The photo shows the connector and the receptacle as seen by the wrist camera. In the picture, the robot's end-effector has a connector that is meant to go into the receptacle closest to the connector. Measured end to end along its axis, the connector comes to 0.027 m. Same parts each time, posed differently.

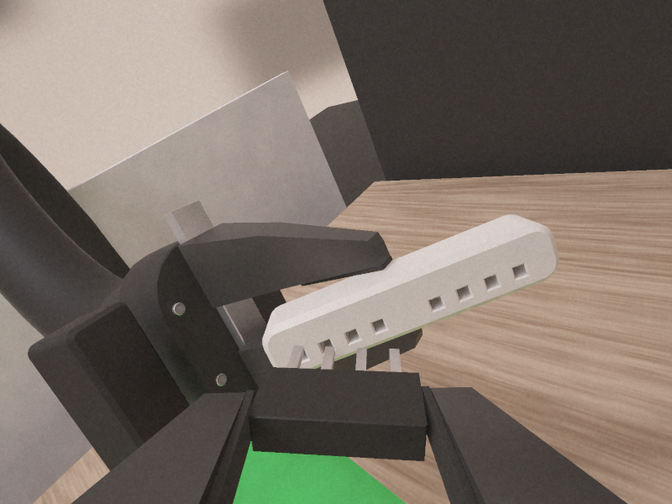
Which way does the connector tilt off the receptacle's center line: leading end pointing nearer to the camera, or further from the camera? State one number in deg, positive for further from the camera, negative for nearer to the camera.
-6
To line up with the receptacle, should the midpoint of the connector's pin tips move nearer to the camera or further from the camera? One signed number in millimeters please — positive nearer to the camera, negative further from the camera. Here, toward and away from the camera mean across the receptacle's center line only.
-3.4
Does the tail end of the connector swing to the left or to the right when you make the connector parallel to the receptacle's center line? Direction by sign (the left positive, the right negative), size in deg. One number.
-7
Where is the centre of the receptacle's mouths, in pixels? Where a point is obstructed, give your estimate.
(339, 341)

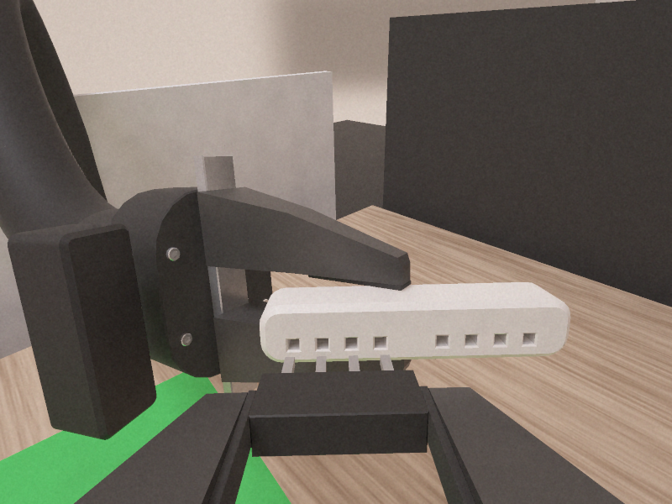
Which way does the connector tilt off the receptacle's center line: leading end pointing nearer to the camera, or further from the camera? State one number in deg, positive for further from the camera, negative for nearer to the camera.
0
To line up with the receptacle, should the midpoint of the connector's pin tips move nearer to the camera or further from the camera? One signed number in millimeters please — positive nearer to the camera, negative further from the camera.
0.0
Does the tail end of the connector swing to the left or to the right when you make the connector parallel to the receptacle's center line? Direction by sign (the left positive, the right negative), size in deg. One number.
0
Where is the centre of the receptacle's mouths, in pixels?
(337, 344)

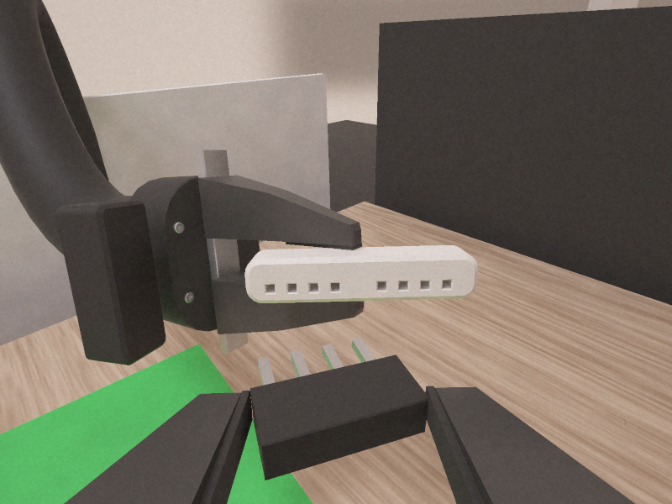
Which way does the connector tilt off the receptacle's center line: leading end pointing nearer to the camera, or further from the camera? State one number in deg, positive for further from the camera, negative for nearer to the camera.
-6
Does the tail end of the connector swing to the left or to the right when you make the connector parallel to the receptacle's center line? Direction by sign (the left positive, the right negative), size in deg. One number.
20
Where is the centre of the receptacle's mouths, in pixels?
(302, 288)

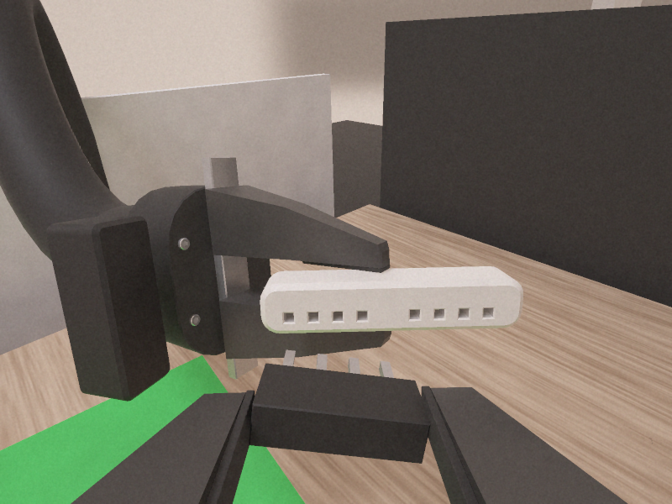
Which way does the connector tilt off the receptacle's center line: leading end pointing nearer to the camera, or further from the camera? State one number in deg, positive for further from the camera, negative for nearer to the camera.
0
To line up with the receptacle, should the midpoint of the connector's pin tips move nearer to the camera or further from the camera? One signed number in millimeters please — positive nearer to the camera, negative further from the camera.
-0.6
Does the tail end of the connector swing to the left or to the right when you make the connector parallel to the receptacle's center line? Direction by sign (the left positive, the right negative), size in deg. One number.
0
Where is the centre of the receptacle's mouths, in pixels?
(325, 317)

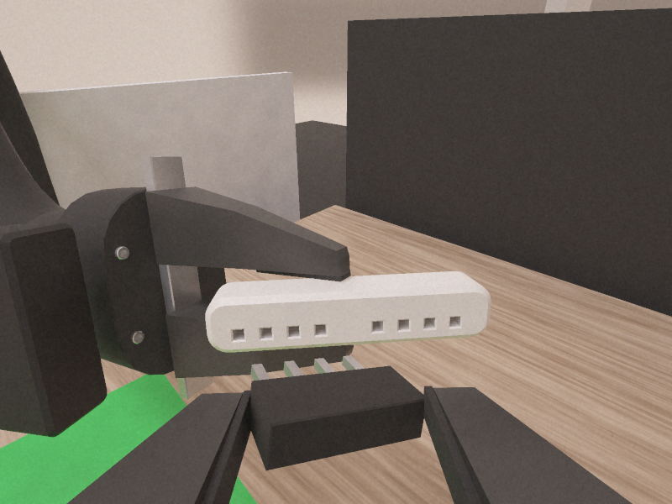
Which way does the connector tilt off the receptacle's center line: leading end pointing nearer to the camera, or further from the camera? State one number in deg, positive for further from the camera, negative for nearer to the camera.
2
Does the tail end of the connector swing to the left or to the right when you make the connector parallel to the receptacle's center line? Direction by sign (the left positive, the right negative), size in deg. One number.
20
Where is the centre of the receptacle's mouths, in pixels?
(280, 333)

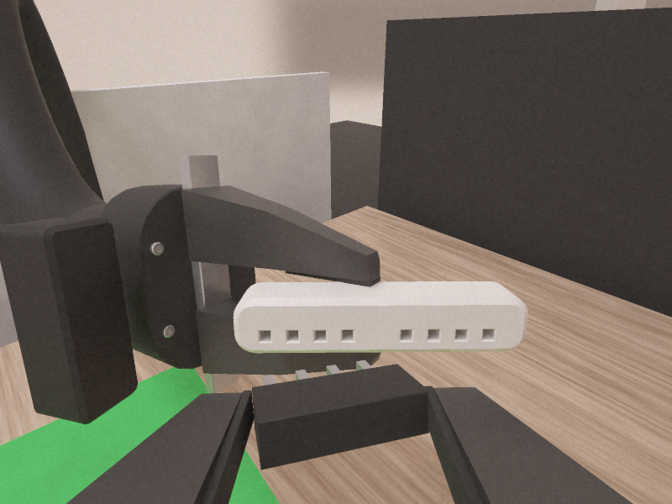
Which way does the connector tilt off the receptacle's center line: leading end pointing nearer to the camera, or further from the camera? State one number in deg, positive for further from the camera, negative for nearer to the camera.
11
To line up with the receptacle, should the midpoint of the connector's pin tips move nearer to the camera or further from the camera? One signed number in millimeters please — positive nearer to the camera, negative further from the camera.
1.8
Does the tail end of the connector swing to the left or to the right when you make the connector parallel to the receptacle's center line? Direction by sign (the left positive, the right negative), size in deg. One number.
15
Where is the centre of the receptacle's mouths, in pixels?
(306, 336)

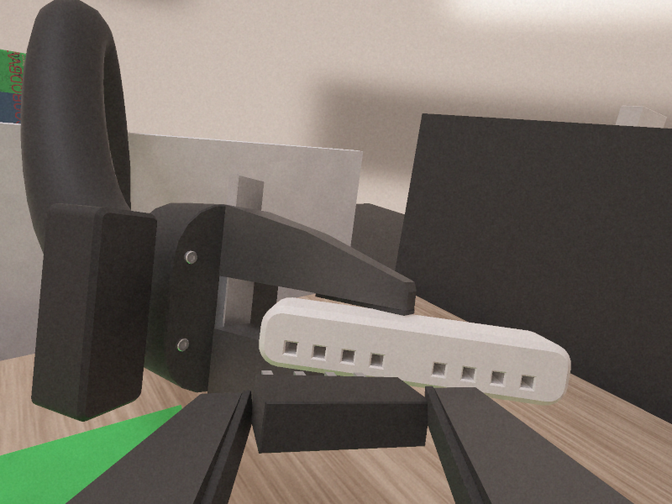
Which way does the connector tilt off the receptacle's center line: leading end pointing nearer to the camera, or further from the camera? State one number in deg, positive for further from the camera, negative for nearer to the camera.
4
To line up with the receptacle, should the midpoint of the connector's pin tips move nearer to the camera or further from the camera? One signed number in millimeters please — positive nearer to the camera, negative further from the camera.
3.6
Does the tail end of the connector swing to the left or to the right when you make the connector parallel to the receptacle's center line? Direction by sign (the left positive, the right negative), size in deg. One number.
20
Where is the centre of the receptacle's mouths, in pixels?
(333, 354)

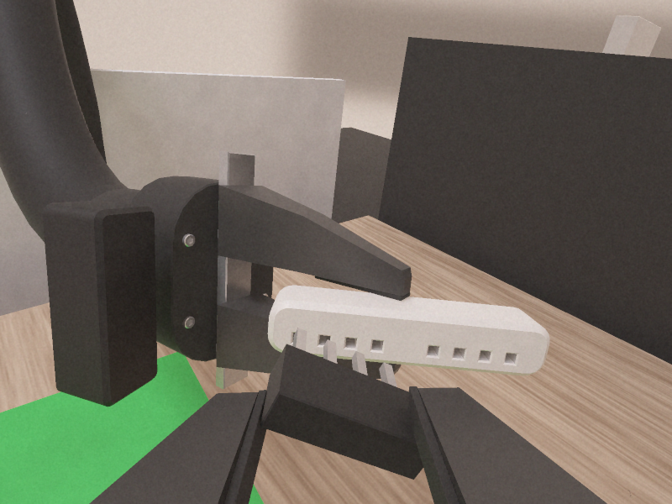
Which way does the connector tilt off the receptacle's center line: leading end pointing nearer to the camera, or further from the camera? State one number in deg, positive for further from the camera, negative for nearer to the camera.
-9
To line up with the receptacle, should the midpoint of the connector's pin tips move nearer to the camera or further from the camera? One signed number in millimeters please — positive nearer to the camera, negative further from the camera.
-6.4
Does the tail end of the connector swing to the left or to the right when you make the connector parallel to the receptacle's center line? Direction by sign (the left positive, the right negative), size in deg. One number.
1
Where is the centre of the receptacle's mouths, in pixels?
(337, 342)
